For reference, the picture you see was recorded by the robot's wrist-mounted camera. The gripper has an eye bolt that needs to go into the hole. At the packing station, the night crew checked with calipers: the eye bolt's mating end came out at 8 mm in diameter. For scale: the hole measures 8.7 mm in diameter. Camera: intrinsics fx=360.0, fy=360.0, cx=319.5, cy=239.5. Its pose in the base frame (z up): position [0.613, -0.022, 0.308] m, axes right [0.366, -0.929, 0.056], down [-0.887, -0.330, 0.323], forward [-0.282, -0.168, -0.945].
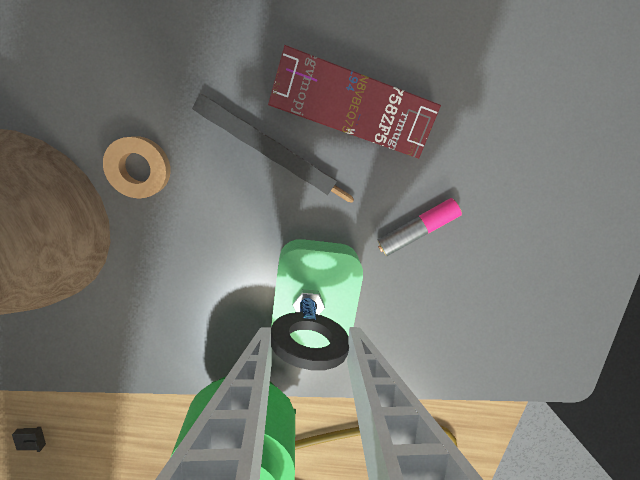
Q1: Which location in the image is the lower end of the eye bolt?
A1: (307, 304)
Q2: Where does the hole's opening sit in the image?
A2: (308, 306)
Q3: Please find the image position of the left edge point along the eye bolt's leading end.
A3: (299, 304)
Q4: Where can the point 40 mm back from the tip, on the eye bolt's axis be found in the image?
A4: (311, 355)
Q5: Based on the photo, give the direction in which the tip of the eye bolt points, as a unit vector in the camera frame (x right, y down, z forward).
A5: [-0.08, -0.35, 0.93]
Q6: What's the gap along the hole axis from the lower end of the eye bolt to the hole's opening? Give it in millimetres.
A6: 0.3 mm
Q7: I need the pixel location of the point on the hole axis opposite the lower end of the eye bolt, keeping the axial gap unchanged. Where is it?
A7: (308, 307)
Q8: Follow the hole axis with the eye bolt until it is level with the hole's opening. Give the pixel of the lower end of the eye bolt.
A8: (307, 304)
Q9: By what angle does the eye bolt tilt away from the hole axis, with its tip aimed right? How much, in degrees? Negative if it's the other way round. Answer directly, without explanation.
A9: -1
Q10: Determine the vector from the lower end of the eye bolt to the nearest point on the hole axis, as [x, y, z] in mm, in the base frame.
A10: [-1.2, -1.4, 0.0]
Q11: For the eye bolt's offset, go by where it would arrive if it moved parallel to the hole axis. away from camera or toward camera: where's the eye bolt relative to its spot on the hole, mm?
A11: toward camera, 1.6 mm
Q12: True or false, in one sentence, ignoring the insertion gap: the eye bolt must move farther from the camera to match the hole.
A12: True, it must move farther from the camera.
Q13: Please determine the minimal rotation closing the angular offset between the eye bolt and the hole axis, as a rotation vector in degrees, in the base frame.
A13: [-2, 1, 0]
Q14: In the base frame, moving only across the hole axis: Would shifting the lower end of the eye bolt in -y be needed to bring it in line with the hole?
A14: yes
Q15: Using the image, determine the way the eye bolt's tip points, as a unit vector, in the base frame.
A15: [0.02, 0.03, -1.00]
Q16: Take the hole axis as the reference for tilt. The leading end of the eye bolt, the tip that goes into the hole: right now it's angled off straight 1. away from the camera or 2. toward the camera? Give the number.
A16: 2
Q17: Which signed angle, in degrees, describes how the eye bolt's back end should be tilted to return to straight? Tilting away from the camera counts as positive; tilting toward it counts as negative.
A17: -2°
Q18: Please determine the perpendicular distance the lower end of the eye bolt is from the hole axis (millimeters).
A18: 1.8 mm
